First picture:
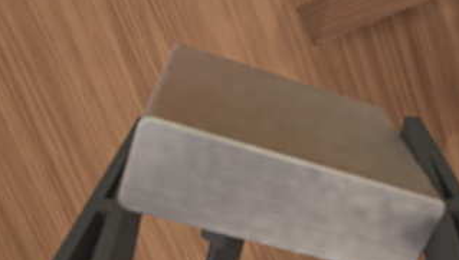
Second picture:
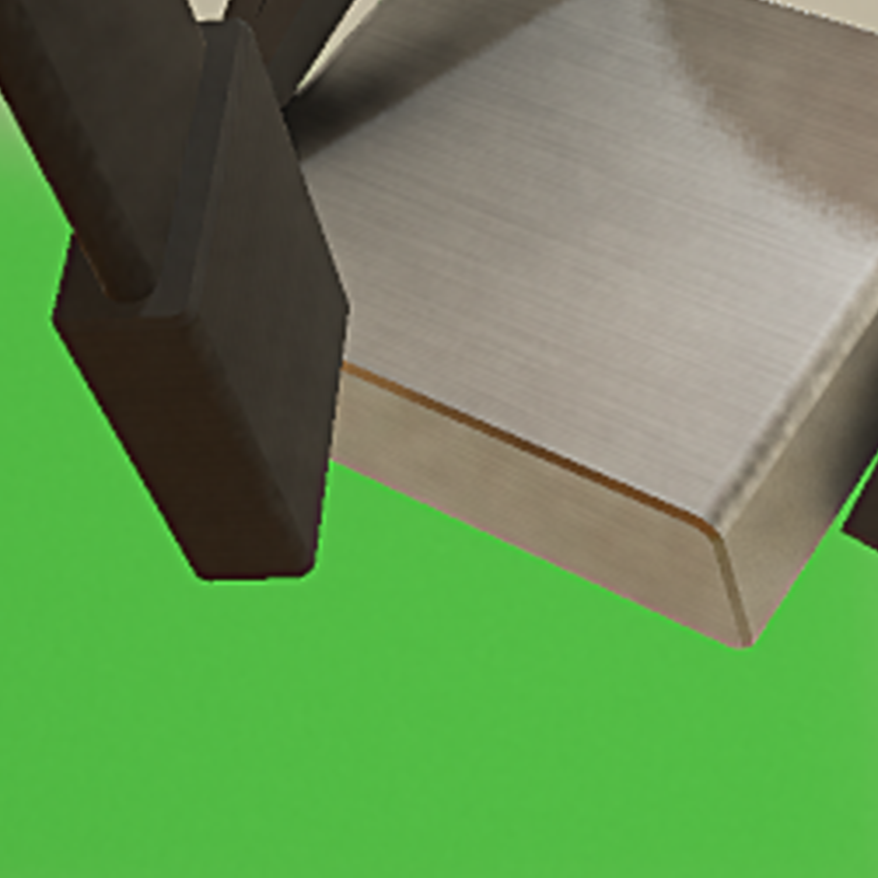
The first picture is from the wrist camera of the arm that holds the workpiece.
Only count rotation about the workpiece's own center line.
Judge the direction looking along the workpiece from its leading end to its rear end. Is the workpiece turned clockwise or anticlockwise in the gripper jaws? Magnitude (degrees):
20° anticlockwise

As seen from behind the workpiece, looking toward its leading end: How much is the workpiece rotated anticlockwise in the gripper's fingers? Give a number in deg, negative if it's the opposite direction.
-20

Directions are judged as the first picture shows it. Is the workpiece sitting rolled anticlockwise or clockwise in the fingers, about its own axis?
Clockwise

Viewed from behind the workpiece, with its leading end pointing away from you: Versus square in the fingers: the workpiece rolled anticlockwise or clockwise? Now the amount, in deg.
20° clockwise
